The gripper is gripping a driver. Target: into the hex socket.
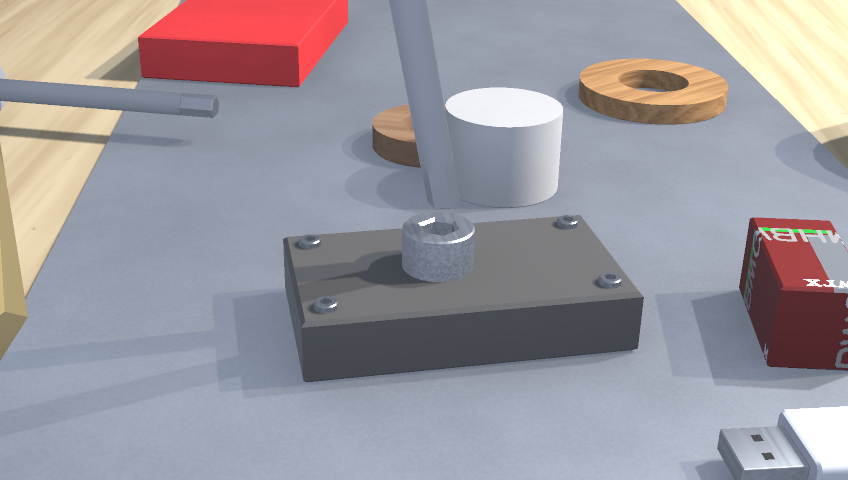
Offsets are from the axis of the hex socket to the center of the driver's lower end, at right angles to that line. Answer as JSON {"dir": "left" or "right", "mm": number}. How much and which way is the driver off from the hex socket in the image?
{"dir": "right", "mm": 1.0}

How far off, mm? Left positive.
-1.0 mm

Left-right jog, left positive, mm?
1.0 mm

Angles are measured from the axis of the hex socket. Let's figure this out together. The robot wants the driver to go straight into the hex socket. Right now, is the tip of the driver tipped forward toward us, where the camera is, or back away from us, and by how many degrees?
Back away from us, 11 degrees.

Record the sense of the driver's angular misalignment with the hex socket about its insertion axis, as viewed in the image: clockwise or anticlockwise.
anticlockwise

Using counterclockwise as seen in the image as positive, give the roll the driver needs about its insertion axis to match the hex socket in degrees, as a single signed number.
-14

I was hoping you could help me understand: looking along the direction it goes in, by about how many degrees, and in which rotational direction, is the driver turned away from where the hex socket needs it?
14° counterclockwise

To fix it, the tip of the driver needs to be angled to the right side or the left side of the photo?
It needs to be angled to the left side.

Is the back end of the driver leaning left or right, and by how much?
Left, 10°

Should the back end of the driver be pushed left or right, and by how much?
Right, 10°
